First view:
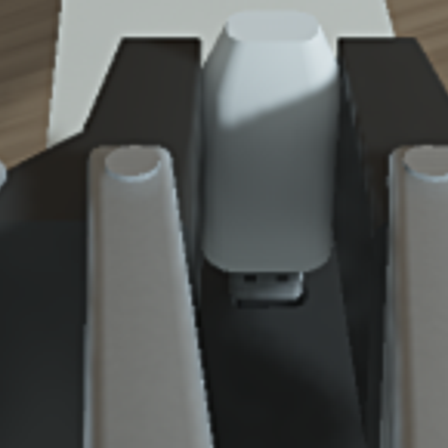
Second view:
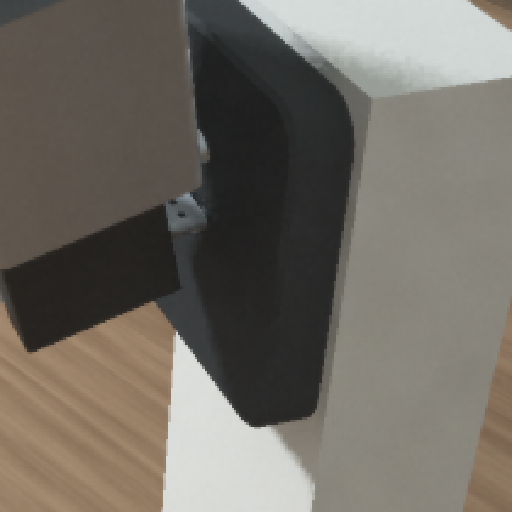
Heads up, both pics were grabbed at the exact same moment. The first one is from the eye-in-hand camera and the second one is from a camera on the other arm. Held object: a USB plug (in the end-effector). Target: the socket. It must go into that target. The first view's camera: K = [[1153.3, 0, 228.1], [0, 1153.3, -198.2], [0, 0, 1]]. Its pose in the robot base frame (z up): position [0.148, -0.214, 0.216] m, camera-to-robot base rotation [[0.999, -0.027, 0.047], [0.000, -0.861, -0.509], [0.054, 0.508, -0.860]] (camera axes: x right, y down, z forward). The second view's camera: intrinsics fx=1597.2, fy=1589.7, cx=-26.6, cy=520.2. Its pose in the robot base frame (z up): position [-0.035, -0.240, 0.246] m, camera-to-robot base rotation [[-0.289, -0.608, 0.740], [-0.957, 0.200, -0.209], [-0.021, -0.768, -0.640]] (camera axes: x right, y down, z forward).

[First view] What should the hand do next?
Swing the USB plug's back end 6 deg toward the viewer, pivoting on its tip. Twist it 3 deg anticlockwise, as seen from its back end. Move the USB plug 1 mm to the right. Then guide it straight in.
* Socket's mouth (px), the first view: x=269, y=295
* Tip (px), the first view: x=265, y=291
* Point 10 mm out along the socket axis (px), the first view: x=271, y=237
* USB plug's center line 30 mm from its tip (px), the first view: x=271, y=80
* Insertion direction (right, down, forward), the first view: [0.00, 0.86, 0.51]
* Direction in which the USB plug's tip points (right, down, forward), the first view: [-0.01, 0.91, 0.42]
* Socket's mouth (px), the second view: x=199, y=206
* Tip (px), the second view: x=198, y=210
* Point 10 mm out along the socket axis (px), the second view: x=135, y=216
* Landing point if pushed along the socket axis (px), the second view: x=200, y=209
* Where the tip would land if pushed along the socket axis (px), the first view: x=265, y=292
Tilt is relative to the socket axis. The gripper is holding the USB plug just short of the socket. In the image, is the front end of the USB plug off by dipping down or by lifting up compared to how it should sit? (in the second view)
up
